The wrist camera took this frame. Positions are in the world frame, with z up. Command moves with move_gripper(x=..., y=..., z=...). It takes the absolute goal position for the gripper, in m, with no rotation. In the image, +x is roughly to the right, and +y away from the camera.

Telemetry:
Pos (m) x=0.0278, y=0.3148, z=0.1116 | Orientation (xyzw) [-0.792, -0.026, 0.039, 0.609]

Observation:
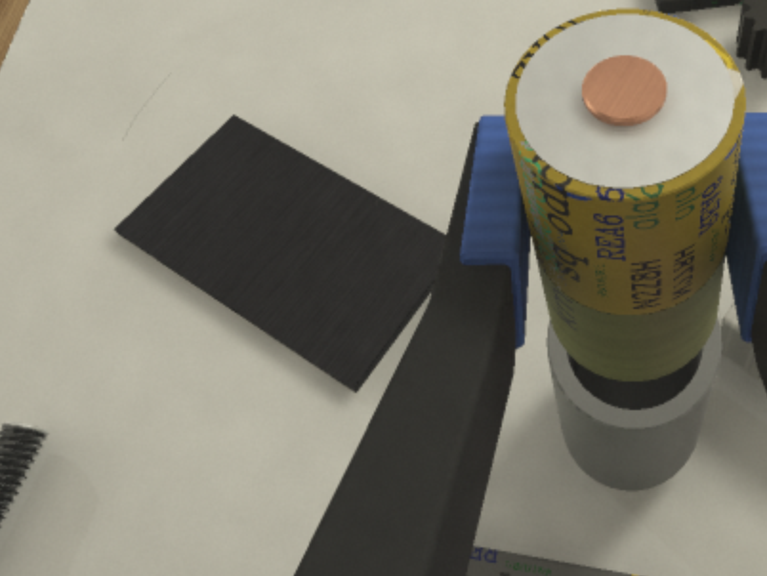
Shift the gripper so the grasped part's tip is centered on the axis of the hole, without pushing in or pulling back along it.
move_gripper(x=0.0283, y=0.3219, z=0.1116)
